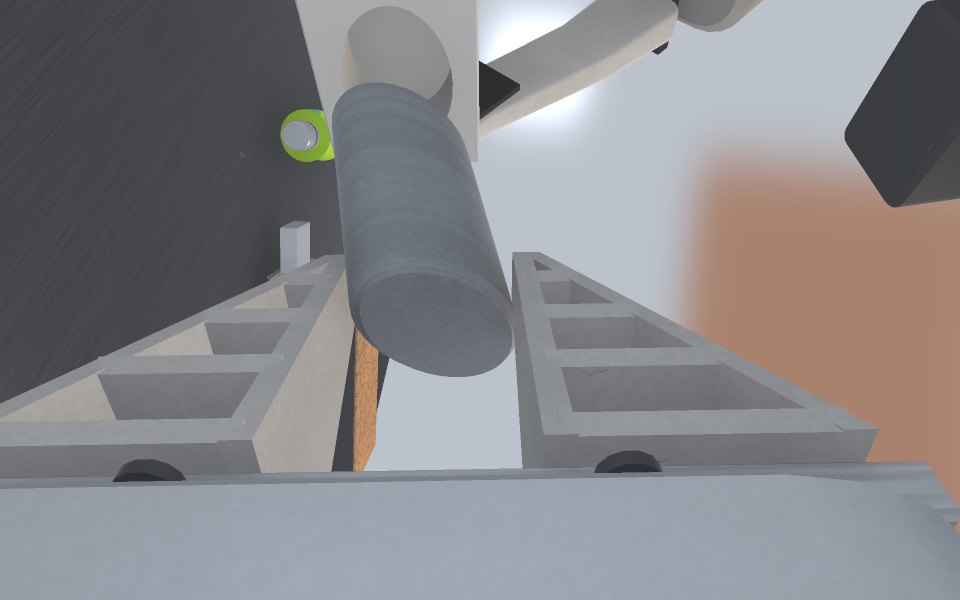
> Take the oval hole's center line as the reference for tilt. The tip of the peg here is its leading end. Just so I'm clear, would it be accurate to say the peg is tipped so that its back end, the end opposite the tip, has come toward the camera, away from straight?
Yes
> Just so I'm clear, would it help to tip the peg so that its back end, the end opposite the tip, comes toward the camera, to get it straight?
No
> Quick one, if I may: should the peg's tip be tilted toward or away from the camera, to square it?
Toward
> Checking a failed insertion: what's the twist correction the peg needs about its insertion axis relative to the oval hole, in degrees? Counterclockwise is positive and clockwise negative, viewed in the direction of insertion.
-30°
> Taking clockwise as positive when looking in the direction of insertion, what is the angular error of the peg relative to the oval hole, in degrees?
-30°
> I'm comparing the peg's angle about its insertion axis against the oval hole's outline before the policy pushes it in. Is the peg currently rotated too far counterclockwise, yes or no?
Yes.
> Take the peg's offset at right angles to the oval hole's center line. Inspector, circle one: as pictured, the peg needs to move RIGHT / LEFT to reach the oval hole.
Left
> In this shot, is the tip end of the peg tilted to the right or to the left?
It's tilted to the left.
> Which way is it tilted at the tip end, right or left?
left
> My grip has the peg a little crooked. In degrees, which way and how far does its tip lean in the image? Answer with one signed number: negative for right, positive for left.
10°
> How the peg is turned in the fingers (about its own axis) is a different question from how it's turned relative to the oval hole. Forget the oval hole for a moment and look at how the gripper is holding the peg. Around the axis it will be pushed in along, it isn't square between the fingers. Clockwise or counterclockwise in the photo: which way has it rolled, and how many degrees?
counterclockwise, 30 degrees
